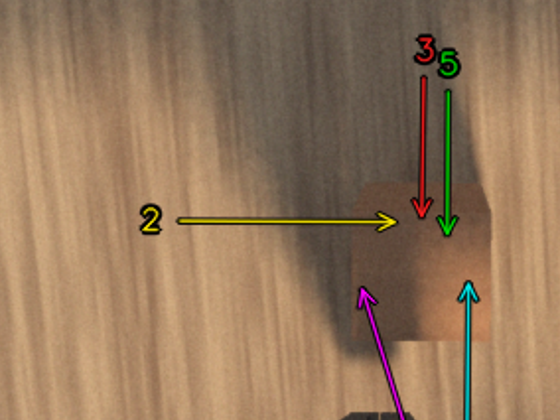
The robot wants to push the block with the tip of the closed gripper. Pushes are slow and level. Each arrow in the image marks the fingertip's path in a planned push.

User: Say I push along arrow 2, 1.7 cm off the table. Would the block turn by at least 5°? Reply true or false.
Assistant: true
